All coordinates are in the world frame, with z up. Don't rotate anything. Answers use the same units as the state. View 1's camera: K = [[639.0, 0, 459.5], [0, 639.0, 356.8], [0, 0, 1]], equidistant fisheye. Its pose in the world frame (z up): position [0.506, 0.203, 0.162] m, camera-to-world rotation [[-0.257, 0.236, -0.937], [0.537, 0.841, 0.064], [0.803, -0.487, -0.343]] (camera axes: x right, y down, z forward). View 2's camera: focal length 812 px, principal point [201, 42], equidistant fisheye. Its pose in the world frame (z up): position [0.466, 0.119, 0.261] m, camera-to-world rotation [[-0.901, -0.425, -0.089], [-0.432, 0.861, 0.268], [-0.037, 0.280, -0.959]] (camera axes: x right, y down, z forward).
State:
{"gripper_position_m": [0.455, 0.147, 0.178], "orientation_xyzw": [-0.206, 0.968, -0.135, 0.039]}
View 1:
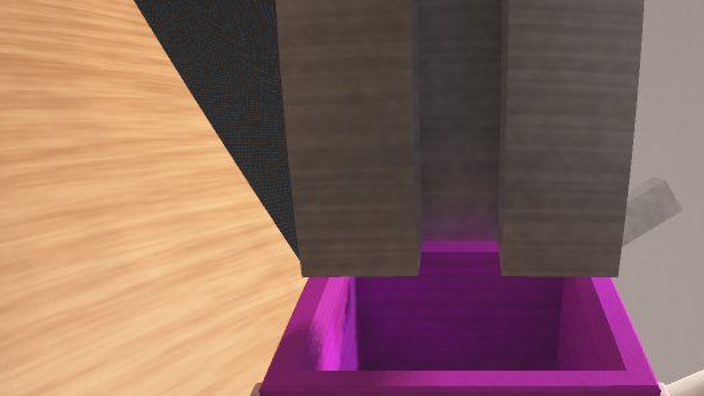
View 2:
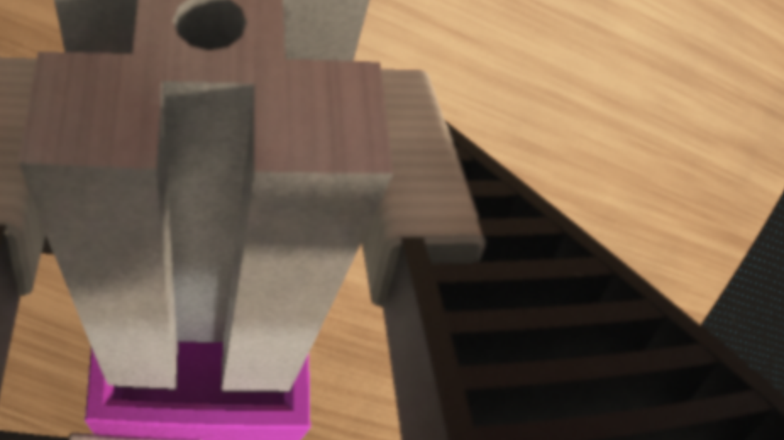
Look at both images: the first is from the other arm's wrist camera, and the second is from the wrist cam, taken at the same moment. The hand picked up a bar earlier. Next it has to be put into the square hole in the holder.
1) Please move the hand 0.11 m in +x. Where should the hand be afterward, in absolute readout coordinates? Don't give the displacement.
[0.565, 0.147, 0.178]
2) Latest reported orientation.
[-0.206, 0.968, -0.135, 0.039]
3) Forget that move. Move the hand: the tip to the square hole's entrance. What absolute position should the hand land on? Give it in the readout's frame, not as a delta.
[0.452, 0.154, 0.172]
